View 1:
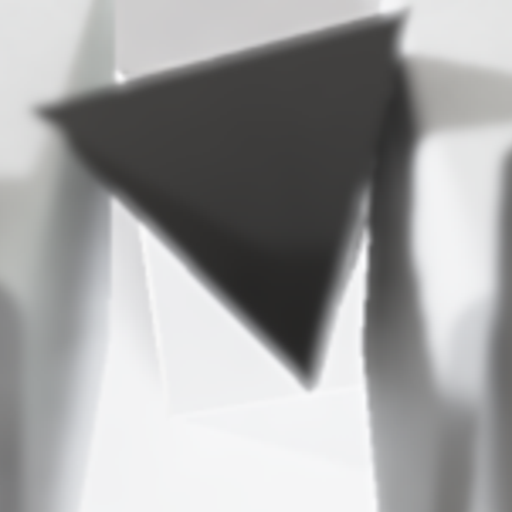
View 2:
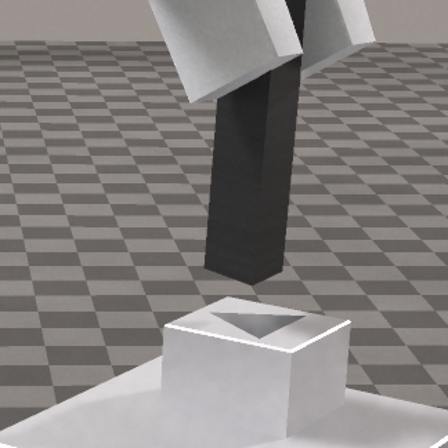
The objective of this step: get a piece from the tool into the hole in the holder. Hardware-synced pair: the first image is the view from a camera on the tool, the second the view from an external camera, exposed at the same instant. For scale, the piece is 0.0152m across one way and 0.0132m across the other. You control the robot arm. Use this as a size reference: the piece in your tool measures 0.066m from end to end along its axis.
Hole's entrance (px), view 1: (299, 218)
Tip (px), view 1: (287, 267)
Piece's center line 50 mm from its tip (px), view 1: (263, 204)
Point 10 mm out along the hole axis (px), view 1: (303, 205)
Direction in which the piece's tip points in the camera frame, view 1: [0.00, 0.18, 0.98]
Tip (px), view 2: (246, 275)
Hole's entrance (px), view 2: (257, 322)
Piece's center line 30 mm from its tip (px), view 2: (259, 117)
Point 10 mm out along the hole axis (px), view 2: (261, 271)
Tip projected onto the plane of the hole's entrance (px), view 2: (243, 316)
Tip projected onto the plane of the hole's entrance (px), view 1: (284, 274)
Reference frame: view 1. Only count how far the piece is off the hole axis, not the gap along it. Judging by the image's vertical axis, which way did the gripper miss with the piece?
Down
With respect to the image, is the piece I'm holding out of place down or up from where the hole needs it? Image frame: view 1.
down
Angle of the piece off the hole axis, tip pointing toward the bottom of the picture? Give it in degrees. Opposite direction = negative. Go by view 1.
0
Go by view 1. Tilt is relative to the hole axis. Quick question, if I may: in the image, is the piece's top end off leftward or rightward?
It is off 3° leftward.
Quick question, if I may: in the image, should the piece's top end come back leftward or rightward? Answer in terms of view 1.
It should come back 3° rightward.
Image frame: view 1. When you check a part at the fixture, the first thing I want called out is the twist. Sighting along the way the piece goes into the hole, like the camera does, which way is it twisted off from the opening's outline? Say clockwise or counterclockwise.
counterclockwise
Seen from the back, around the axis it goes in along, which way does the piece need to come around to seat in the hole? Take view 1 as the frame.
Clockwise
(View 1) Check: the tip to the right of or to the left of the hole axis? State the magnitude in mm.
Left, 1.1 mm
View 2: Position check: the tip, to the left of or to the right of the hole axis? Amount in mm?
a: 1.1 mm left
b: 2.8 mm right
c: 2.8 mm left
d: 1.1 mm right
c
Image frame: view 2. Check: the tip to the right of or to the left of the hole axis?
Left
